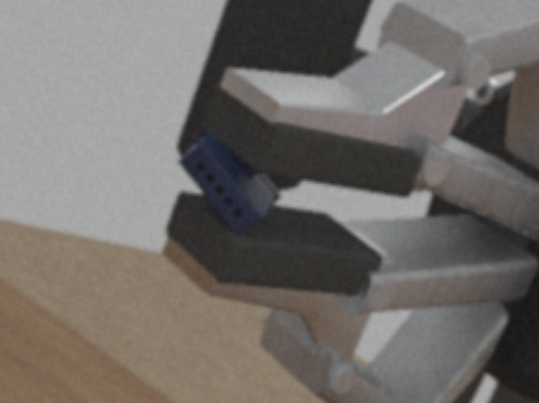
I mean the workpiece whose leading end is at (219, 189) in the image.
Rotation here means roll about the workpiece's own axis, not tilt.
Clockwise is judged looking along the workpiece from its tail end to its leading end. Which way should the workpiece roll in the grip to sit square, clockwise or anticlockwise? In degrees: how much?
clockwise, 30 degrees
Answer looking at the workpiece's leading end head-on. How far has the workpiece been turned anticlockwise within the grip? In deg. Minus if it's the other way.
-30
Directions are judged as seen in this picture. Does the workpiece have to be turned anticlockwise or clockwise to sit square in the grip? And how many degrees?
anticlockwise, 30 degrees
